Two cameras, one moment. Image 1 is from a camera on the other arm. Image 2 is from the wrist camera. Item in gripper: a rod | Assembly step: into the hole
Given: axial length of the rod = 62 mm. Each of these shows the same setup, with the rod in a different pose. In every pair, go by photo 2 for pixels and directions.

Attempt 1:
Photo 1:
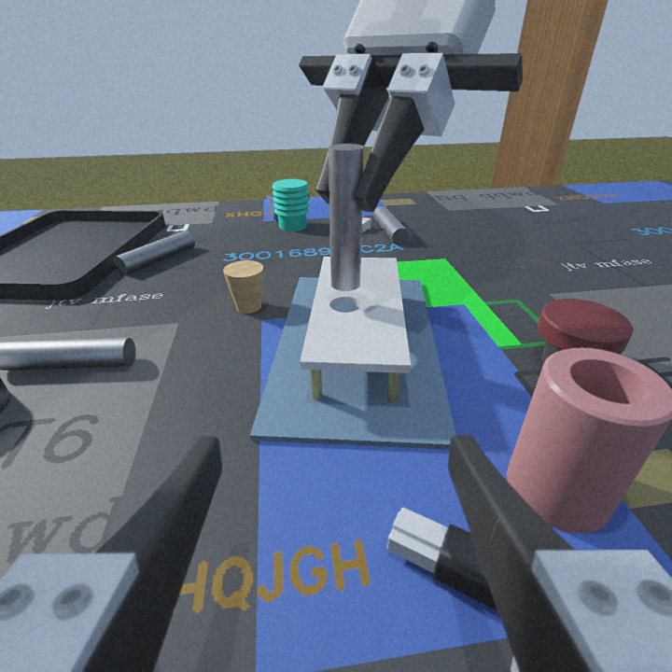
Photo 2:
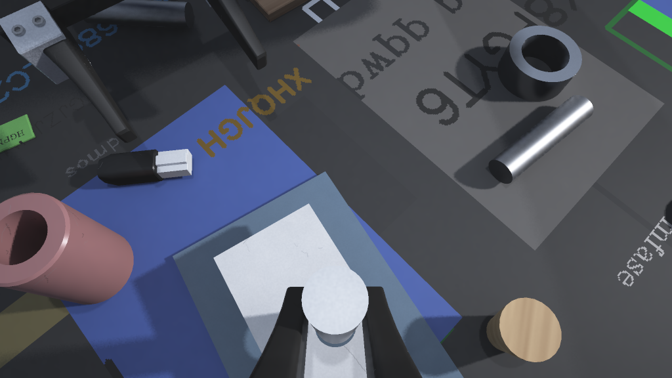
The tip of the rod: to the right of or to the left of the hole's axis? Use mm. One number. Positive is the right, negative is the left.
0.0

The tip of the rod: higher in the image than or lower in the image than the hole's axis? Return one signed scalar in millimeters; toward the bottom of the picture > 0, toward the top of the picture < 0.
0.0
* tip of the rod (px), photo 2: (335, 322)

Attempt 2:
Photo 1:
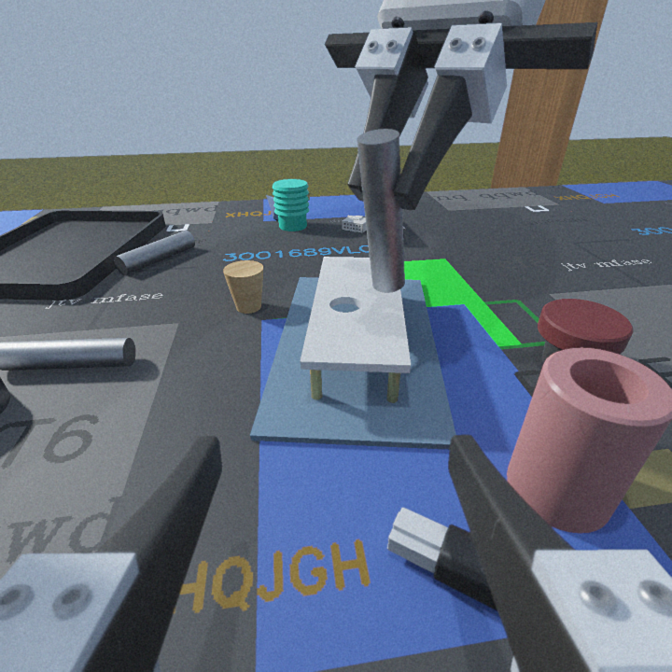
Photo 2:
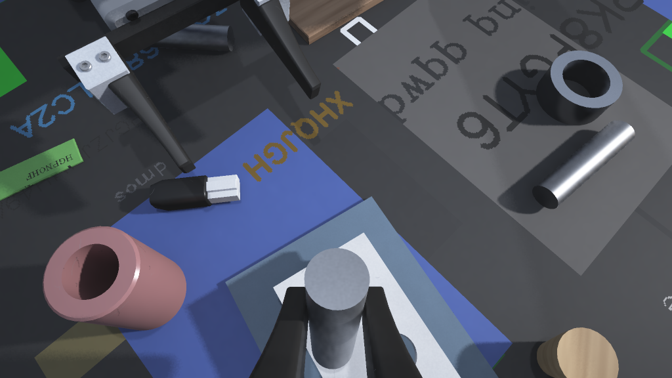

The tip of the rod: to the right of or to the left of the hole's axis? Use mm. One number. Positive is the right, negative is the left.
-24.8

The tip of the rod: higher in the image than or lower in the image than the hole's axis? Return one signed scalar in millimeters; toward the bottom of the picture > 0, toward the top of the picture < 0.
-2.4
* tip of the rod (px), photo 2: (332, 346)

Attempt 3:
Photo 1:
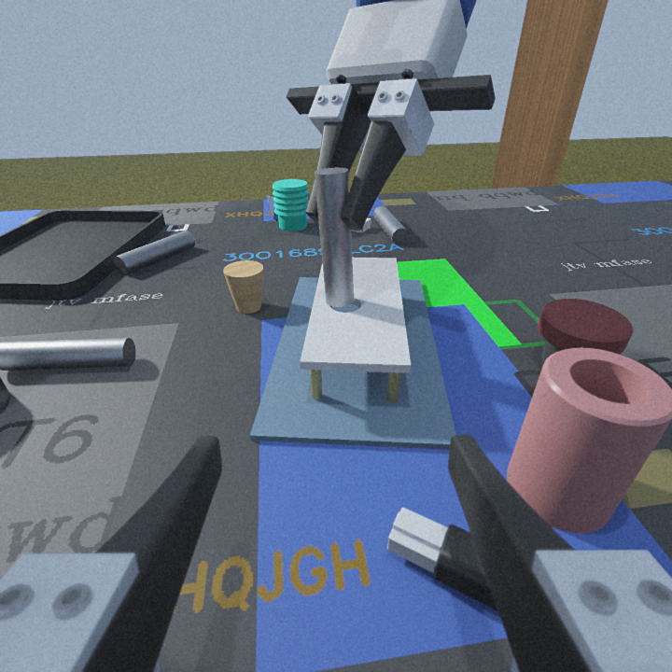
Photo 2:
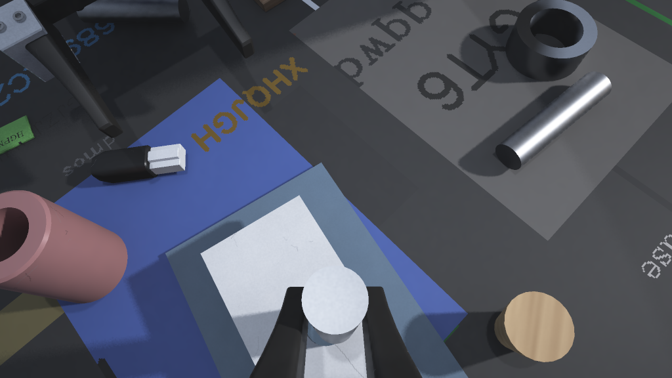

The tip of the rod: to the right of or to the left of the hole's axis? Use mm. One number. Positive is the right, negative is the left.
3.5

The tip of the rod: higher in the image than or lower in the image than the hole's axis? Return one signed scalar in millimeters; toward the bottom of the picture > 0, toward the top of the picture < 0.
0.2
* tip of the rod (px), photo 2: (335, 322)
